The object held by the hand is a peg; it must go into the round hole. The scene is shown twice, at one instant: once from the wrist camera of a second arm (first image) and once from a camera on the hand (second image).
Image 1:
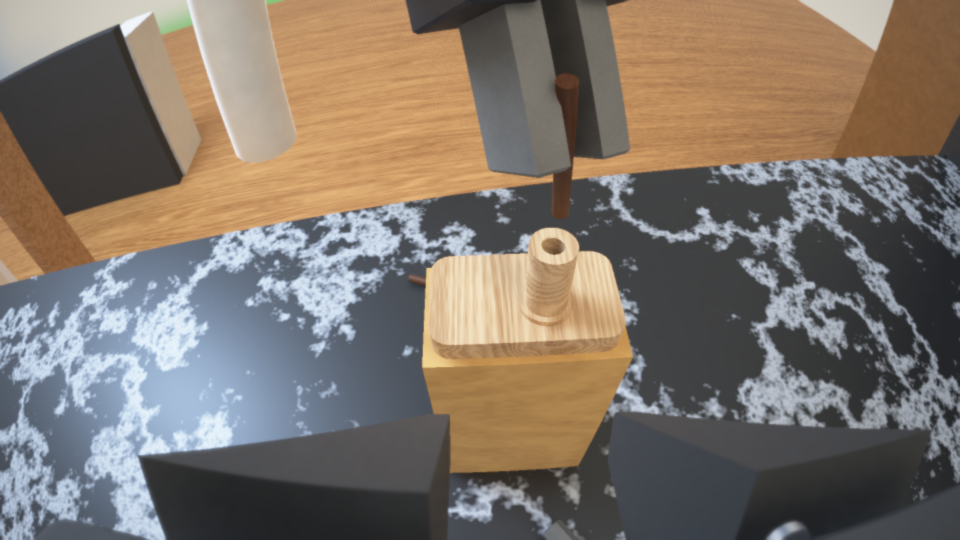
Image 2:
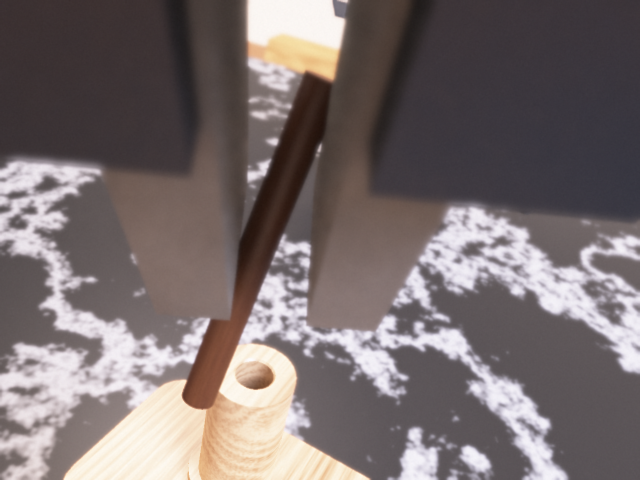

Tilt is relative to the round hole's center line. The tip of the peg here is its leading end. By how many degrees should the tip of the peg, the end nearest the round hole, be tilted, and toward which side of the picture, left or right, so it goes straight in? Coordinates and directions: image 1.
2.0° to the left
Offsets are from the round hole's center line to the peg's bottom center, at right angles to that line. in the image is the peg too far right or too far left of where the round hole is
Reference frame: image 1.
too far right
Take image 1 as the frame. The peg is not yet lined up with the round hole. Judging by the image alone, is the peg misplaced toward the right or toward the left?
Toward the right
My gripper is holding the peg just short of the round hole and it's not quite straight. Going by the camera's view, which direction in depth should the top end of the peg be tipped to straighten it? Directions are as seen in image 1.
Away from the camera
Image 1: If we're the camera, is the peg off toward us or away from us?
away from us
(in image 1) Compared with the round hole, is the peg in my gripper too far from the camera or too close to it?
It's too far from the camera.
